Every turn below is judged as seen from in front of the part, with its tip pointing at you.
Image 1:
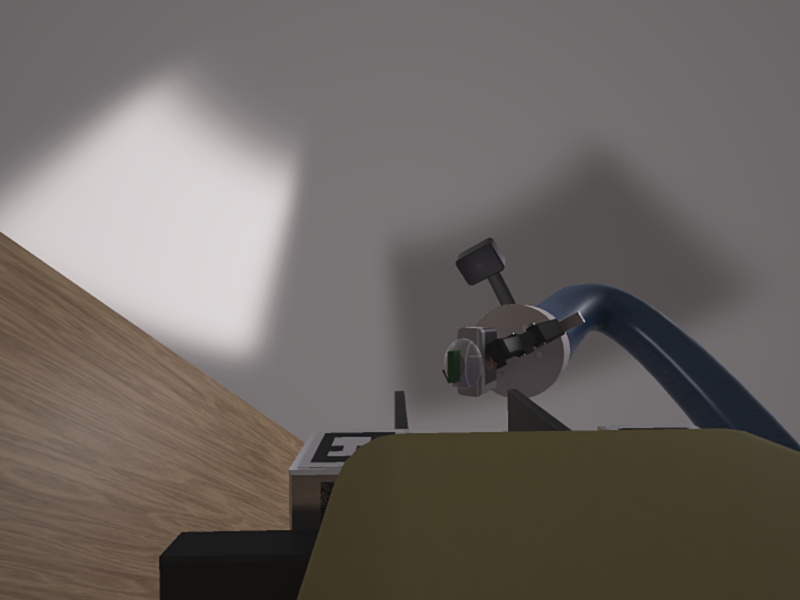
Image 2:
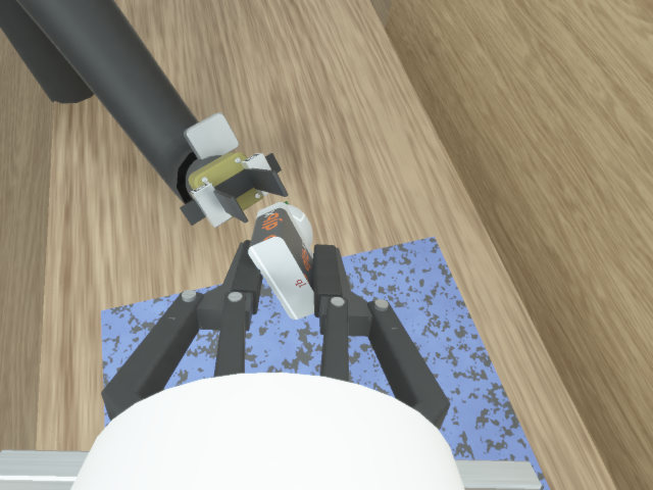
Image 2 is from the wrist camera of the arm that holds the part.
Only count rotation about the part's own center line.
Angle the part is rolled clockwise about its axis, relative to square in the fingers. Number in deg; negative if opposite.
29

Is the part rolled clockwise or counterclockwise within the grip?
clockwise

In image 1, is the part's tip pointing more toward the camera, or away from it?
toward
